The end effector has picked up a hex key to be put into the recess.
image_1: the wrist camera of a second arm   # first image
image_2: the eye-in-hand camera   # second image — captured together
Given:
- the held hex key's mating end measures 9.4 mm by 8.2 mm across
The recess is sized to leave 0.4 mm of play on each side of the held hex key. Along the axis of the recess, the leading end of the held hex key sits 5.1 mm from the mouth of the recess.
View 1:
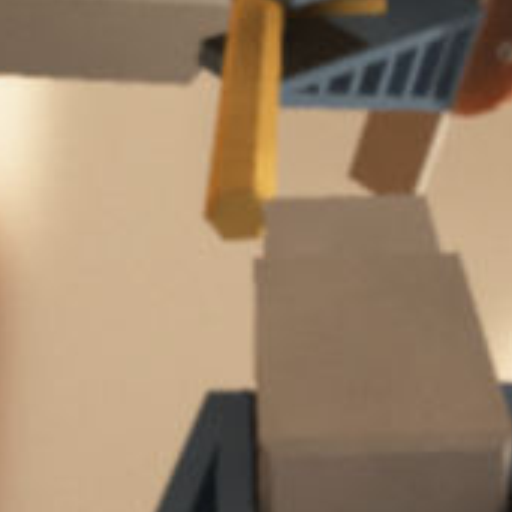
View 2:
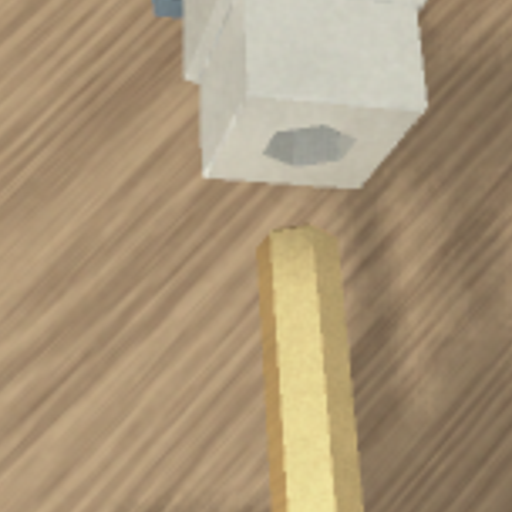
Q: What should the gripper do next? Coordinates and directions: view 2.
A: Swing the hex key's back end 3 degrees further from the camera, pivoting on its tip. Twist it 4 degrees anticlockwise, as seen from its back end. Shift the hex key 2 mm to the right and 13 mm nearer to the camera. Then slide it straight in.
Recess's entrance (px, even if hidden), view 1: (342, 254)
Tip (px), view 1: (238, 217)
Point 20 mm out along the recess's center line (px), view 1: (328, 164)
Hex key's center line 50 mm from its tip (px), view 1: (253, 40)
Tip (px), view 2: (296, 239)
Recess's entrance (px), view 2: (309, 146)
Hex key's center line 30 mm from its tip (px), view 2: (316, 505)
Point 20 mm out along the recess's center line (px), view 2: (320, 329)
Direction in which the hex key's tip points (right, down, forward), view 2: [-0.05, -0.89, 0.46]
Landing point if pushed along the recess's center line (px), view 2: (294, 197)
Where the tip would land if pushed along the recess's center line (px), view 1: (238, 242)
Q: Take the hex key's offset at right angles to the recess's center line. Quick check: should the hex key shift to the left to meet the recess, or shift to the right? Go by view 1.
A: It should shift to the right.
